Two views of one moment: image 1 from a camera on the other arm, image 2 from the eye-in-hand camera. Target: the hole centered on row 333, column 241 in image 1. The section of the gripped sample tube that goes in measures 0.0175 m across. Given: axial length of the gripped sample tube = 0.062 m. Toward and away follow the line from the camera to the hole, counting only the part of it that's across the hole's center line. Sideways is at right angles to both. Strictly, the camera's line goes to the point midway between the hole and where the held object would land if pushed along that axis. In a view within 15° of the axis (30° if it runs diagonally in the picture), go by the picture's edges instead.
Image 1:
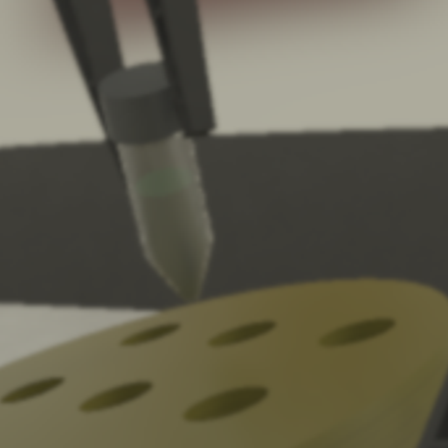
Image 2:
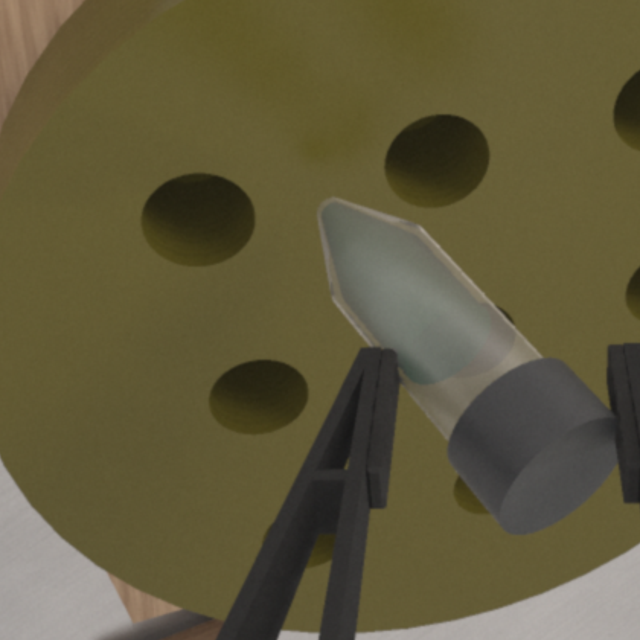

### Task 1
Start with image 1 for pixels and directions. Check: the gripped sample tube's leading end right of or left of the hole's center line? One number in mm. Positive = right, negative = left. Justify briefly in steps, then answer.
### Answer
Tip at x=191, y=297, hole at x=241, y=333
Gap along the axis ≈ 9.4 mm
Pushed straight in, it lands at x=201, y=331
Its miss has a component of 38.1 px left
Scale that way ≈ 3.87 px/mm
Offset = 38.1 / 3.87 = 9.8 mm
Final answer: -9.8

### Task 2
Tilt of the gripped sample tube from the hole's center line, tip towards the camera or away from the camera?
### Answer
Away

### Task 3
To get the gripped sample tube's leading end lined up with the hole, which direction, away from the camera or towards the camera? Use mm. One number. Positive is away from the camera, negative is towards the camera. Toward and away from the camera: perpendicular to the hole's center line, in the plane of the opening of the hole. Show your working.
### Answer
Image 1: tip at x=191, y=297, hole at x=241, y=333
Image 2: tip at x=329, y=208, hole at x=437, y=162
Let g be the gap along the axis, d the offset away from image 1's camera, and s the offset to the right in image 1
s ≈ -9.9 mm
In image 1 it looks 12.8 mm out along the axis: 0.98 g + 0.22 d = 12.8
In image 2 it looks -0.2 mm out along the axis: 0.55 g - 0.63 d - 0.56 s = -0.2
Solving: g = 9.2 mm, d = 17.2 mm
Final answer: -17.2
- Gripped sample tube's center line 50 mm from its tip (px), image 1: x=150, y=124
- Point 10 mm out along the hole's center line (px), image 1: x=230, y=295
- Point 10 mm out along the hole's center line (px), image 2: x=451, y=193
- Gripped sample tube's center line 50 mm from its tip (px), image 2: x=511, y=417
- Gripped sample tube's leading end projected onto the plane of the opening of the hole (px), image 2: x=320, y=178

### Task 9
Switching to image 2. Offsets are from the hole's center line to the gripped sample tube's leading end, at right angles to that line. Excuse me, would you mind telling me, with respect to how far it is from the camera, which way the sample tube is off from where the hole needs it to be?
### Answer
Too near the camera
